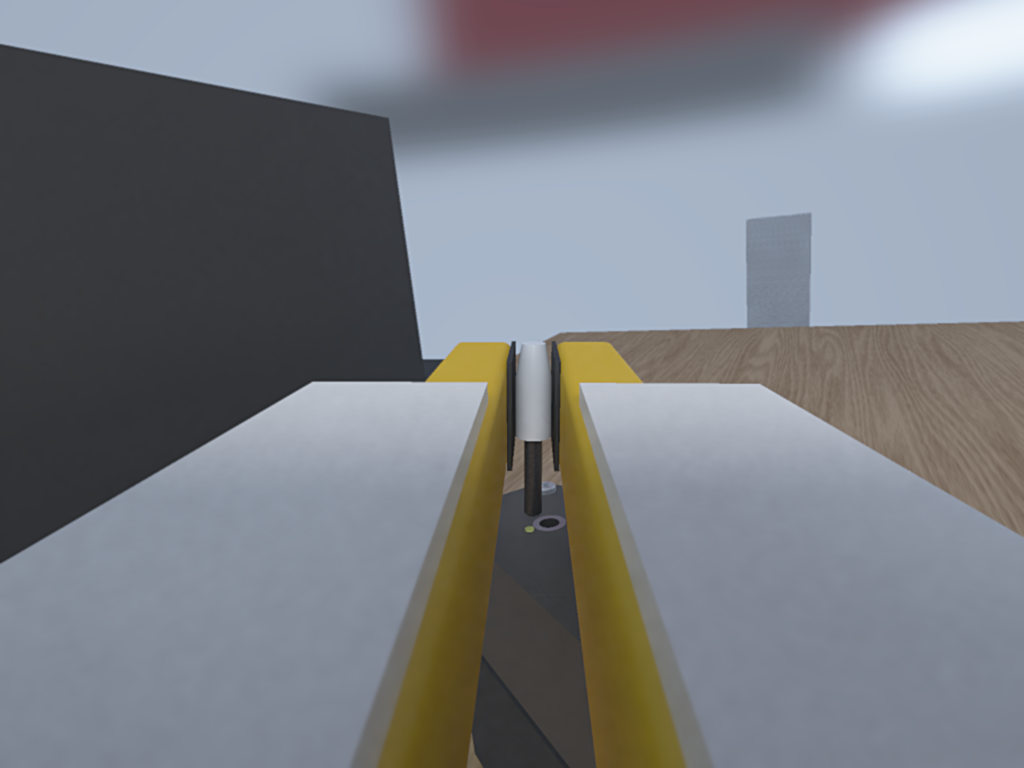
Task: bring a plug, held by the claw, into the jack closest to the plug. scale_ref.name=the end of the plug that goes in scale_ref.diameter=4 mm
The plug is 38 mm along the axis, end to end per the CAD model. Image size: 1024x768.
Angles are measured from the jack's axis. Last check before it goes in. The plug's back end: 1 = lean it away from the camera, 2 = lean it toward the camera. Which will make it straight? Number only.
2

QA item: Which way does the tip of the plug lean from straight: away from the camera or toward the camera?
The tip leans 2° toward the camera.

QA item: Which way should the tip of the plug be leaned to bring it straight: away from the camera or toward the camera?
The tip should be leaned 2° away from the camera.

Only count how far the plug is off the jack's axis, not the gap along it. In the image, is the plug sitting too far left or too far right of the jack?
Left

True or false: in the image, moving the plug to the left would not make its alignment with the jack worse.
False

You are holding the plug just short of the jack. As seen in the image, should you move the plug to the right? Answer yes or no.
Yes

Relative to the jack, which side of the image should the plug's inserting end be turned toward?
Right

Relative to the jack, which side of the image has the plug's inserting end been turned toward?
Left

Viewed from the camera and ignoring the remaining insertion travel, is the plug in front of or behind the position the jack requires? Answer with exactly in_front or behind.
in_front

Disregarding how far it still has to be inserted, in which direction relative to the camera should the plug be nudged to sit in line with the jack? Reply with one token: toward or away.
away

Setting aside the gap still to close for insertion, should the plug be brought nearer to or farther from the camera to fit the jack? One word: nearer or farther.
farther
